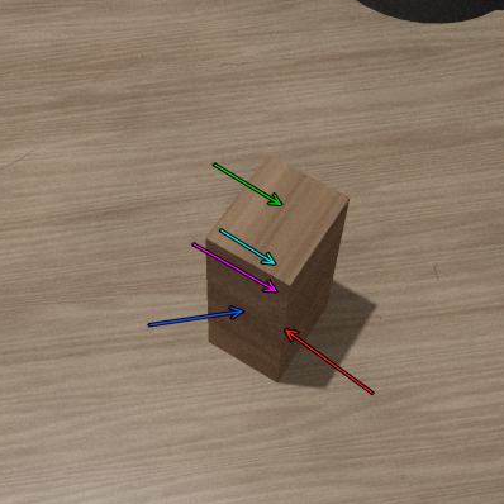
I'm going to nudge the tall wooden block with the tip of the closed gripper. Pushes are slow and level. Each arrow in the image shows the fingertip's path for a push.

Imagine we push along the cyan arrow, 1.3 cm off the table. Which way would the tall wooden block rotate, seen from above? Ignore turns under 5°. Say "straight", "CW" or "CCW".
CW
